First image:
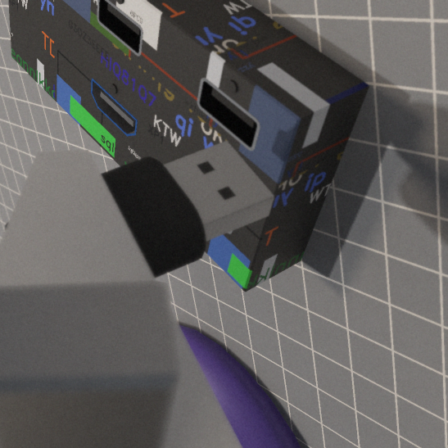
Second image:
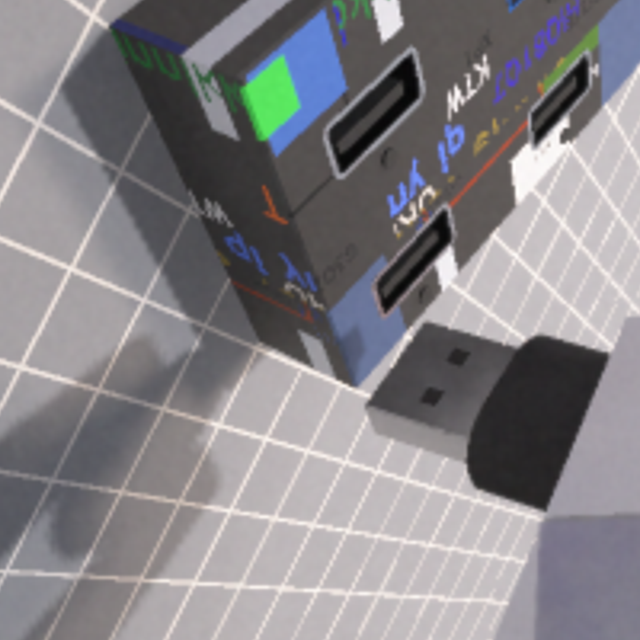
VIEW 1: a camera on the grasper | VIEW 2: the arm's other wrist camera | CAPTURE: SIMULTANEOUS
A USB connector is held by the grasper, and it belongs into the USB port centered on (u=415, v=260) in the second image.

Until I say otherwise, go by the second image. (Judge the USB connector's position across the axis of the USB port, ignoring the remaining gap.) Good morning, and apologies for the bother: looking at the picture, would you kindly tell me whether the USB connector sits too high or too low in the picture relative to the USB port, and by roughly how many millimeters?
Too low, by 11 mm

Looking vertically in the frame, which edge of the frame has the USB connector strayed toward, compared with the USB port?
The bottom edge

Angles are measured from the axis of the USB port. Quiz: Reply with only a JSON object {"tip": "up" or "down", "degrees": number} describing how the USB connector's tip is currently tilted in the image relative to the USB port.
{"tip": "down", "degrees": 8}

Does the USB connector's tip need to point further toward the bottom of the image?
No

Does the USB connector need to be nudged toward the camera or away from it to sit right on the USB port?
Away from it

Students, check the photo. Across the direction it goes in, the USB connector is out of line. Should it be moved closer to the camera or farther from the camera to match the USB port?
Farther

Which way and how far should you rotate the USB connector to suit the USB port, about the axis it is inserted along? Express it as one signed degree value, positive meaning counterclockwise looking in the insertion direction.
+2°

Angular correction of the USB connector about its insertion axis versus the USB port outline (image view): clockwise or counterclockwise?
counterclockwise
